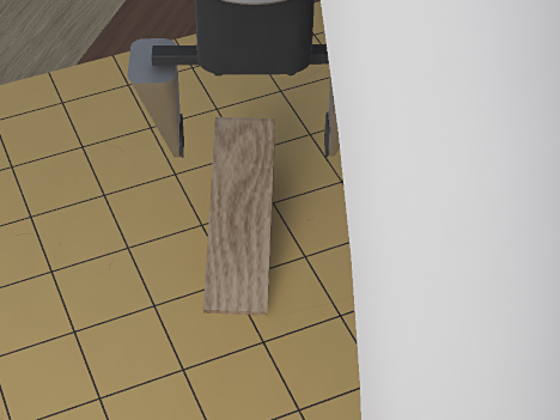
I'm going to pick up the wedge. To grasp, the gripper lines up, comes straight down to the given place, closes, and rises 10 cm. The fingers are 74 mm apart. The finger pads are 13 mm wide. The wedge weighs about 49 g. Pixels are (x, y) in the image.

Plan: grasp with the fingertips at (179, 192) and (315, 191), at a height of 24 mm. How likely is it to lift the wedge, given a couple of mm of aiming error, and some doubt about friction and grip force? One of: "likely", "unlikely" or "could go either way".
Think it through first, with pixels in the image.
Way in: clear.
The fingers overlap it by 8 mm from their tips.
Width at the pads: 33 mm
Once gripped, the pads press on it head-on.
Weight: about 49 g
Center of mass: (242, 201), 1 mm horizontally from the middle of where it's gripped
The pads can hold that.
Answer: likely
